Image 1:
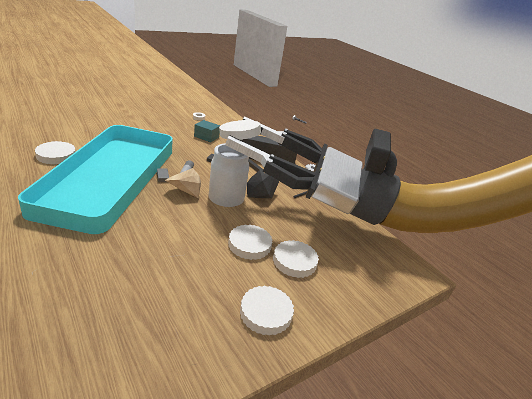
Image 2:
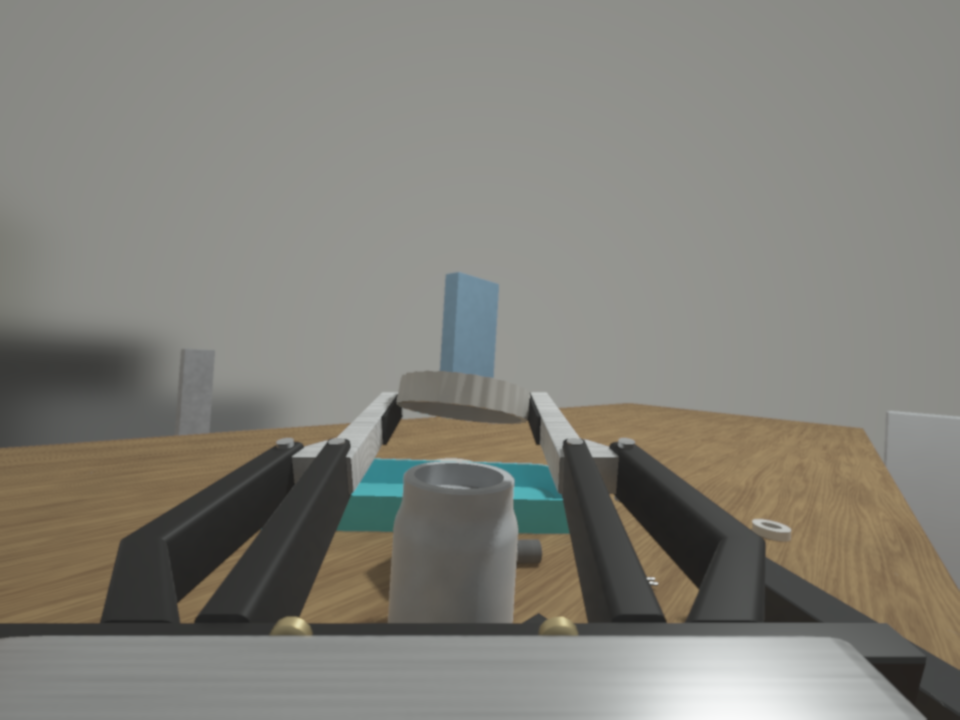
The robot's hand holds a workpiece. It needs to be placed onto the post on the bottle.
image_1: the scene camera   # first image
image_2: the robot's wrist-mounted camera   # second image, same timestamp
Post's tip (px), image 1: [232, 150]
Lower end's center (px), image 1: [240, 133]
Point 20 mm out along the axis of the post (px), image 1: [233, 137]
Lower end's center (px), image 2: [462, 413]
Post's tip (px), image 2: [459, 474]
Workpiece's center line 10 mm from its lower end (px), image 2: [465, 390]
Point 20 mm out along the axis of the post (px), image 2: [462, 430]
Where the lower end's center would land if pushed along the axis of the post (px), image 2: [458, 480]
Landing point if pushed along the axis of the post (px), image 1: [238, 152]
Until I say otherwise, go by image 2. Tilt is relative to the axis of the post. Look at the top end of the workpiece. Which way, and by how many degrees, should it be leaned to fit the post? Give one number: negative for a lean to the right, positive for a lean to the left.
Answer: +4°
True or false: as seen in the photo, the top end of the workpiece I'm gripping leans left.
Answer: False
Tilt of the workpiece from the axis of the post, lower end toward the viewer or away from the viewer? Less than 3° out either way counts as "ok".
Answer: Toward
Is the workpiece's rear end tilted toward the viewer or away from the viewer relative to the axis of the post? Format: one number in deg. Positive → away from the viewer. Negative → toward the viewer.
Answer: 14
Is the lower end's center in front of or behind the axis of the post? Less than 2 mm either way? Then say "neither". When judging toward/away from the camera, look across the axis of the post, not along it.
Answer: In front
